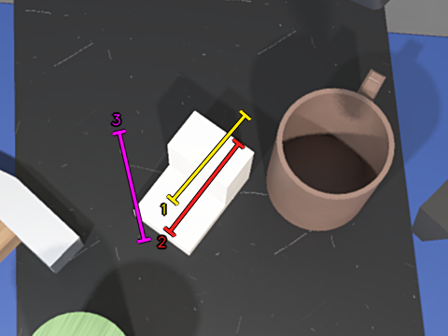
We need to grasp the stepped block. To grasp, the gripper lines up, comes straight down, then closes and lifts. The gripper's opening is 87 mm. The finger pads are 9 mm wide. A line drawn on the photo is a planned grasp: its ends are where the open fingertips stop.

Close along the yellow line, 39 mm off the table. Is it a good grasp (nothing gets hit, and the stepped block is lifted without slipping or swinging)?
Yes
